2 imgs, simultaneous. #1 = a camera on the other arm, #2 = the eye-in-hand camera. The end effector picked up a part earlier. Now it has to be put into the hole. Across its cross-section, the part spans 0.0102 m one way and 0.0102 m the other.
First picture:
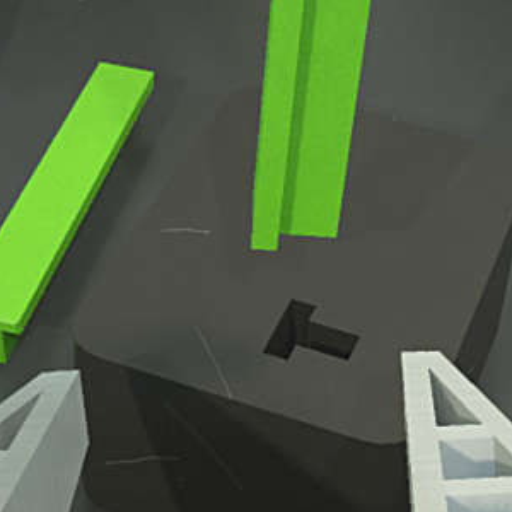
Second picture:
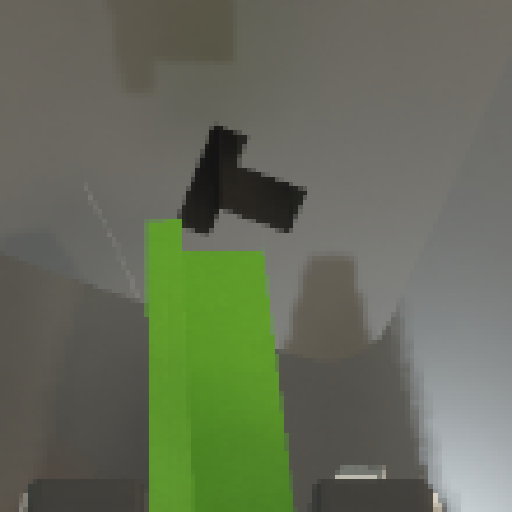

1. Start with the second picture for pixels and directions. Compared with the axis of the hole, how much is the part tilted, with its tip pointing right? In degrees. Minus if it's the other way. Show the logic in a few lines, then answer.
Tip at (205, 270)
30 mm back along its center line: (216, 438)
If it were straight, that would be at (201, 431)
The difference has a component of 14.9 px right
At about 13.03 px/mm, that's 14.9 / 13.03 = 1.1 mm
Its back end leans asin(1.1 / 30) = 2° that way, so its tip points left
Answer: -2
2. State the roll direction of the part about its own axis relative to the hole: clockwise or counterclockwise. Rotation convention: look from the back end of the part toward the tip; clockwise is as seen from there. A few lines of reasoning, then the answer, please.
Across its tip, its midline runs from (154, 271) to (256, 269)
Matched to the hole, that would run from (157, 254) to (253, 286)
So it's rolled about 21° counterclockwise
Answer: Counterclockwise
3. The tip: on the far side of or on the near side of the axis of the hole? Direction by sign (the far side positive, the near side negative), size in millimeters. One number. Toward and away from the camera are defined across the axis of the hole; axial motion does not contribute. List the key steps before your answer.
The second picture: tip at (205, 270), hole at (246, 193)
The first picture: tip at (293, 226), hole at (315, 336)
Let g be the gap along the axis, d the offset away from the second picture's camera, and s the offset to the right in the second picture
s ≈ -3.7 mm
In the second picture it looks 6.6 mm out along the axis: 0.37 g + 0.93 d + 0.02 s = 6.6
In the first picture it looks 13.2 mm out along the axis: 0.7 g - 0.72 d + 0.04 s = 13.2
Solving: g = 18.8 mm, d = -0.3 mm
Answer: -0.3
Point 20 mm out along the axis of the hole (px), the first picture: (325, 222)
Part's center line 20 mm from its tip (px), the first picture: (309, 97)
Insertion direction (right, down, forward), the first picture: [-0.08, 0.75, 0.66]
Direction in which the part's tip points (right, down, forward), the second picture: [-0.04, -0.58, 0.82]
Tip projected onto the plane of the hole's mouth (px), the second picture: (207, 189)
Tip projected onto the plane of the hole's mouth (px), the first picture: (287, 333)
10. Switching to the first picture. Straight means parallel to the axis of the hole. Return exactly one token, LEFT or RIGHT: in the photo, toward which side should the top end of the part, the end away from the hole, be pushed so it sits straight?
LEFT
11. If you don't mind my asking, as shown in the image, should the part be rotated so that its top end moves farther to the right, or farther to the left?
Its top end should move 2° farther to the left.
